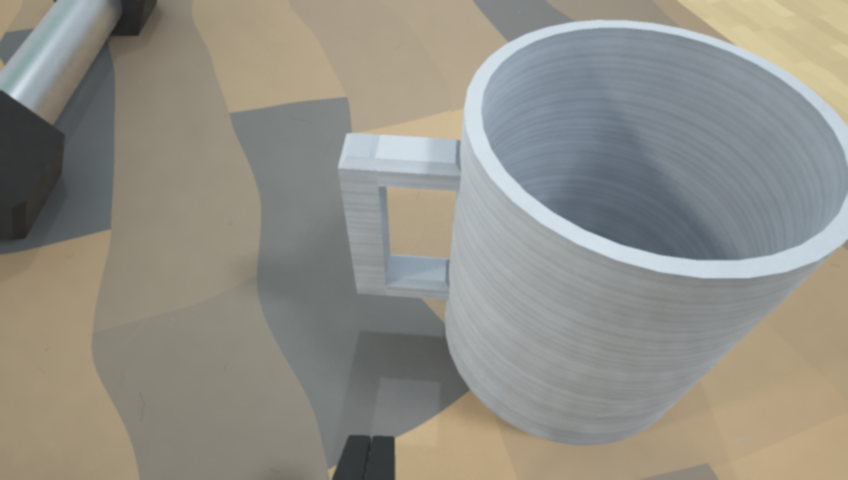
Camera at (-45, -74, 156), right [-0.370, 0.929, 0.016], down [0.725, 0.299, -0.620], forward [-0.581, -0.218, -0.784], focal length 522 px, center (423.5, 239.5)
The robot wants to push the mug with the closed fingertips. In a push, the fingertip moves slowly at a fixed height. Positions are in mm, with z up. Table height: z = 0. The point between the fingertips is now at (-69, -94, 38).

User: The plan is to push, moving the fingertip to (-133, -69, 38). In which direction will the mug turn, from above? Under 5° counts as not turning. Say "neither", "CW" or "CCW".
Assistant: neither
